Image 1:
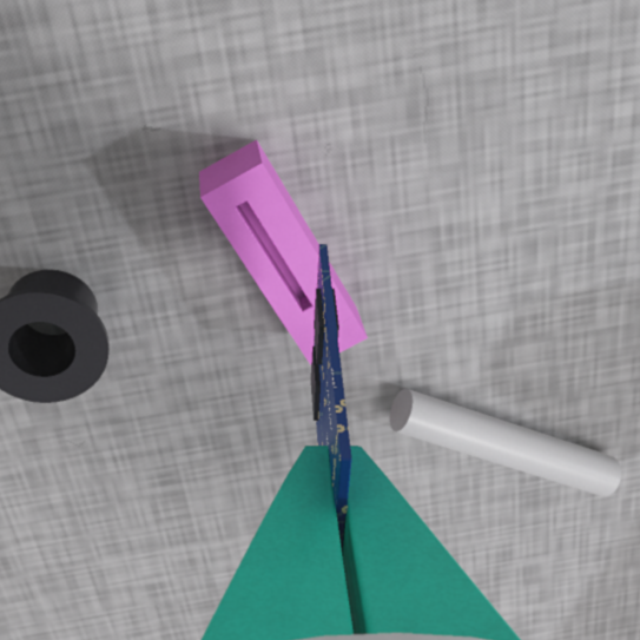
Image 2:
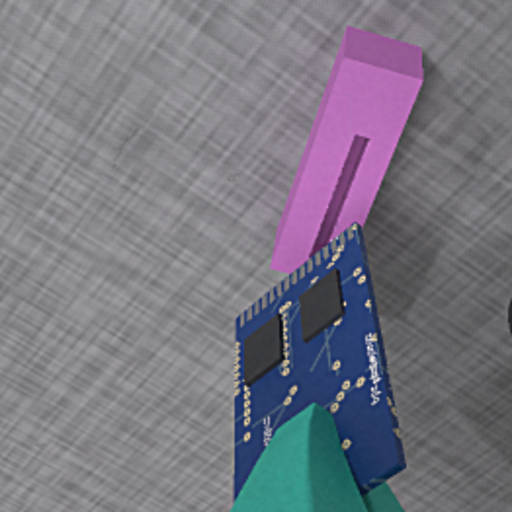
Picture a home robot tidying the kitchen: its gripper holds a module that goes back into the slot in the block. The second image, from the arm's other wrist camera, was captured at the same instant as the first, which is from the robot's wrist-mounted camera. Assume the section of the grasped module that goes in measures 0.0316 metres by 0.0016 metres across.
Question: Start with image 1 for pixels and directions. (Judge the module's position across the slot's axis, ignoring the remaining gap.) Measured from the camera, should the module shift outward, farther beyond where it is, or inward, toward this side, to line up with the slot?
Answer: Outward

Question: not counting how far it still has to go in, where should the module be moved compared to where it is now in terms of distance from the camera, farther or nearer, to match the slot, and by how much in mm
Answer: farther, 2 mm

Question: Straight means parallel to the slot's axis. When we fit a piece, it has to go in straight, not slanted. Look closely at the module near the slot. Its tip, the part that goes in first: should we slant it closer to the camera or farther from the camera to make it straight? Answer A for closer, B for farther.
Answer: B

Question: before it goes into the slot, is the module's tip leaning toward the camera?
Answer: yes

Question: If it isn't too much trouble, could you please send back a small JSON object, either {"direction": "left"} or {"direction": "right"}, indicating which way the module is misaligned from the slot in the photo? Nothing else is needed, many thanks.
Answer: {"direction": "right"}

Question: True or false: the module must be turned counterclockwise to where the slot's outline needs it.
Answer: True

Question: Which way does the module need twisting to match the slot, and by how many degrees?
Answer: Counterclockwise, 29°

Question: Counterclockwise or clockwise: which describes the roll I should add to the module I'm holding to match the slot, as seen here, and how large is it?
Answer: Counterclockwise, 29°.

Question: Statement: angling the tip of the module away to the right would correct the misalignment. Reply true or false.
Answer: false

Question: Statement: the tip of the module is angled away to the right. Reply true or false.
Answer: true
